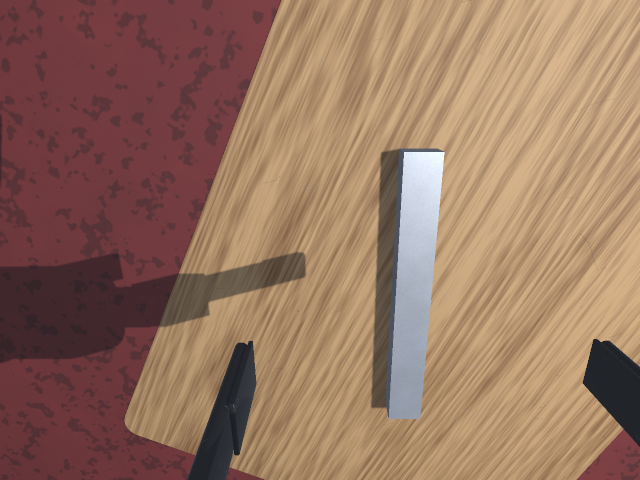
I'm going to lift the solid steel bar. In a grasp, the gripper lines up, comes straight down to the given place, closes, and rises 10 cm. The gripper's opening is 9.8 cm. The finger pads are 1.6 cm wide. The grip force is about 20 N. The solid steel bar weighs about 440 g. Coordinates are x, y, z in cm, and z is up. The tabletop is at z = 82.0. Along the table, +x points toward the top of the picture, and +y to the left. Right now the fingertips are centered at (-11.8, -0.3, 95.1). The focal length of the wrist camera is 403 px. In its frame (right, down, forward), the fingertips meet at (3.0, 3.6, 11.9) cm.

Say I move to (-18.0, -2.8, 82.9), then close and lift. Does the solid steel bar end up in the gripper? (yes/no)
yes

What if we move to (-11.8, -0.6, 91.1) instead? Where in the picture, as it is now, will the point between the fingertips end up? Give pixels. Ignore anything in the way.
(403, 298)

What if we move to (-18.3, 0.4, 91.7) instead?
(372, 439)

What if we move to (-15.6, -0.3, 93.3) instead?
(400, 417)

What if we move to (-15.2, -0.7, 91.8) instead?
(403, 382)
